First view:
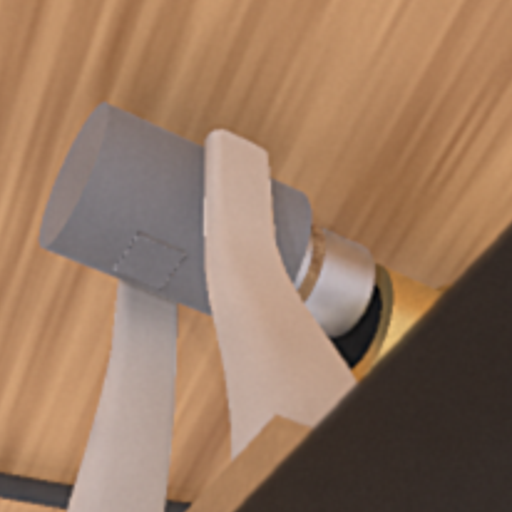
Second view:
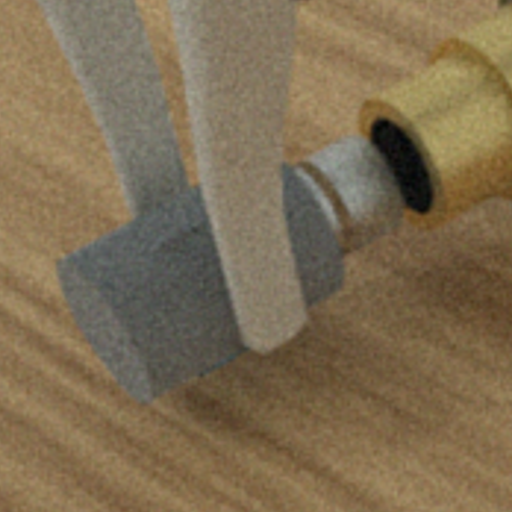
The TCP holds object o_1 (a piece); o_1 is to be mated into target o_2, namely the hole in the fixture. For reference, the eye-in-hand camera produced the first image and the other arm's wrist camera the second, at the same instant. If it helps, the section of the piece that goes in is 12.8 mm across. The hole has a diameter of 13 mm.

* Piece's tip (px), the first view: [348, 292]
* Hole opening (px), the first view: [353, 326]
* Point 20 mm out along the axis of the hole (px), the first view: [222, 271]
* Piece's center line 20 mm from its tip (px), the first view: [216, 235]
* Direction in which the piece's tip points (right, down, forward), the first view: [0.87, 0.40, 0.29]
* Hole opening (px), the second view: [401, 166]
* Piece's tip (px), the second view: [374, 180]
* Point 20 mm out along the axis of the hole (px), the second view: [270, 239]
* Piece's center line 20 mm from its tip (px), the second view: [244, 253]
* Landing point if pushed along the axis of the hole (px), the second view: [389, 172]
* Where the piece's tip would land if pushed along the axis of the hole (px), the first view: [363, 298]
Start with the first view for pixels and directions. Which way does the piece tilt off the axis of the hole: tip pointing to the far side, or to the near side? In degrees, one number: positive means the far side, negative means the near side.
0
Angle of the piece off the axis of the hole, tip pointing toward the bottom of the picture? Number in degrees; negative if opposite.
0
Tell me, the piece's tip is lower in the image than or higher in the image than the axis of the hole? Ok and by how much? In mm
3.9 mm higher
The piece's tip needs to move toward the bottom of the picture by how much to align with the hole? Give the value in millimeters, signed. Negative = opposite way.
3.9
